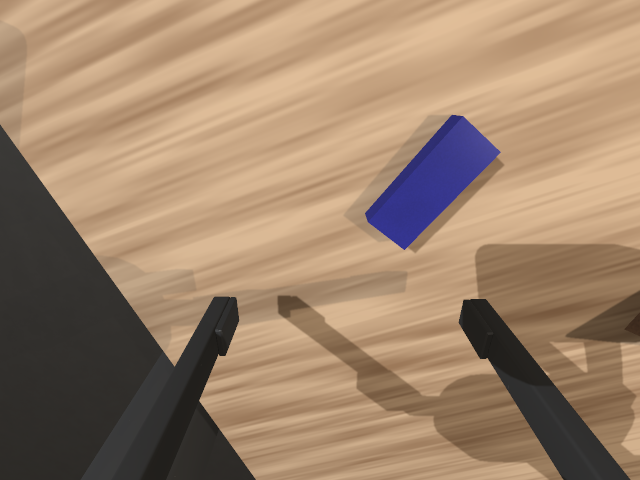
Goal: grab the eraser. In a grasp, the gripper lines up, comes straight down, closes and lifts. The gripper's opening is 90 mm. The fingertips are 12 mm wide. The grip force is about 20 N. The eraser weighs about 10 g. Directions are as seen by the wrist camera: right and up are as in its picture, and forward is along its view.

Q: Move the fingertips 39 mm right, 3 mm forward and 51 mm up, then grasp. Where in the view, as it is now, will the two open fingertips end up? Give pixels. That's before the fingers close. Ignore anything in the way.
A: (333, 185) and (551, 186)

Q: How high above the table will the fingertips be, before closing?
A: 6 mm

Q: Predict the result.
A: It's held firmly, and lifts cleanly.

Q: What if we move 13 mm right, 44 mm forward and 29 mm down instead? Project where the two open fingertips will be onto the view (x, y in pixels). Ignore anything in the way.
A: (283, 344) and (448, 346)

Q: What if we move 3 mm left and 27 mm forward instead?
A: (246, 296) and (430, 298)
